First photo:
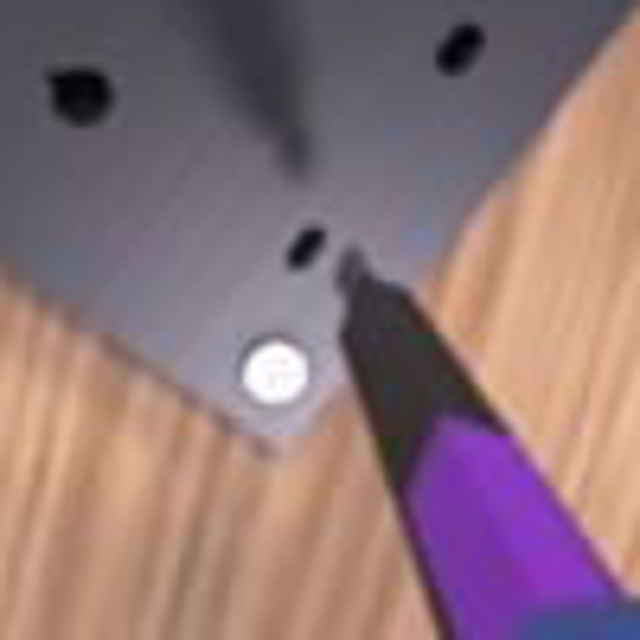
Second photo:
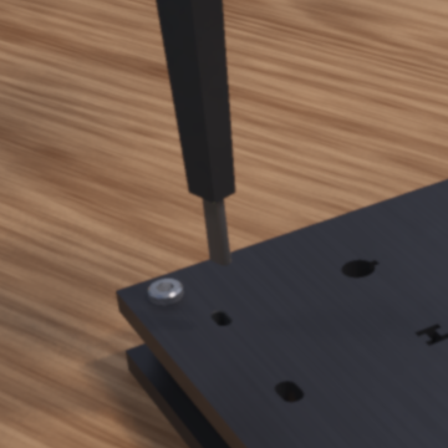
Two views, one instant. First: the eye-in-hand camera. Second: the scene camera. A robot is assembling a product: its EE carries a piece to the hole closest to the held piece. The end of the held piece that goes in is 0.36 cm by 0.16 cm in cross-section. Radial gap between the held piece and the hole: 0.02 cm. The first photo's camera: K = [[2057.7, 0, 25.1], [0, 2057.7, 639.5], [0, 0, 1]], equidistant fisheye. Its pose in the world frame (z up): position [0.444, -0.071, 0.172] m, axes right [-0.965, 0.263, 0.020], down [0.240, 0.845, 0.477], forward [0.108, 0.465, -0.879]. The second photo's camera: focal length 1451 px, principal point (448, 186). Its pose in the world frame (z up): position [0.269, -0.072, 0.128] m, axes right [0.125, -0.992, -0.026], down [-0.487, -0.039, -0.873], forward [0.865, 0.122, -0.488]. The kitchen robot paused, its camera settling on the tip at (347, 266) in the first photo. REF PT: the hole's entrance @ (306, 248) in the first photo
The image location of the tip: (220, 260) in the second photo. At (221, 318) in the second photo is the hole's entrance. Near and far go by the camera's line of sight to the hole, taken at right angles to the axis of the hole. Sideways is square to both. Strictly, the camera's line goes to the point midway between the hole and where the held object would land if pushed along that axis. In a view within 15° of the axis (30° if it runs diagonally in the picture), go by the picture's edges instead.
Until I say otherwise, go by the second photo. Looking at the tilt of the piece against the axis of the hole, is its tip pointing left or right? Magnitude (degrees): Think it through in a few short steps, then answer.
Tip at (220, 260)
30 mm back along its center line: (195, 56)
If it were straight, that would be at (195, 56)
The difference has a component of 0.0 px right
At about 8.13 px/mm, that's 0.0 / 8.13 = 0.0 mm
Its back end leans asin(0.0 / 30) = 0° that way
=> 0°
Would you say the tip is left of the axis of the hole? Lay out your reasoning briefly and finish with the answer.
Tip at (220, 260), hole at (221, 318)
Gap along the axis ≈ 10.8 mm
Pushed straight in, it lands at (228, 326)
Its miss has a component of 6.3 px right
Scale that way ≈ 7.29 px/mm
Offset = 6.3 / 7.29 = 0.9 mm
=> No
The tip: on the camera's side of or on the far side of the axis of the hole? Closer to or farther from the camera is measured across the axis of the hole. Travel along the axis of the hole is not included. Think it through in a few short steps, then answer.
The second photo: tip at (220, 260), hole at (221, 318)
The first photo: tip at (347, 266), hole at (306, 248)
Let g be the gap along the axis, d the offset away from the second photo's camera, and s the offset to the right in the second photo
s ≈ 0.9 mm
In the second photo it looks 7.7 mm out along the axis: 0.83 g + 0.55 d = 7.7
In the first photo it looks 2.3 mm across the axis (right is positive): -0.99 d - 0.11 s = 2.3
Solving: g = 10.9 mm, d = -2.4 mm
=> Camera's side
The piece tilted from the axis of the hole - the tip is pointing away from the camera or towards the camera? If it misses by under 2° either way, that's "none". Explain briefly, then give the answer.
If it were straight, the piece would be seen about 59° from end-on
It's seen about 59° from end-on
Its back end leans 59 - 59 = 0°
=> none
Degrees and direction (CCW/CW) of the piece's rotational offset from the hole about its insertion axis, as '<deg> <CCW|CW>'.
18 CCW
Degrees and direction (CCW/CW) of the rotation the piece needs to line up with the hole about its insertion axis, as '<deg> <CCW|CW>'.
18 CW
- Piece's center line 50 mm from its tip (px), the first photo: (497, 557)
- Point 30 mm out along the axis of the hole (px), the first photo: (370, 383)
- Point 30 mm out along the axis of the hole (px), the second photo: (197, 126)
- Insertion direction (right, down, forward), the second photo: [0.03, 0.87, 0.49]
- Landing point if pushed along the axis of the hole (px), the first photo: (325, 224)
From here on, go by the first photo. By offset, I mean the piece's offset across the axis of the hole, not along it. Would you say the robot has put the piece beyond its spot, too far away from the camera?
No
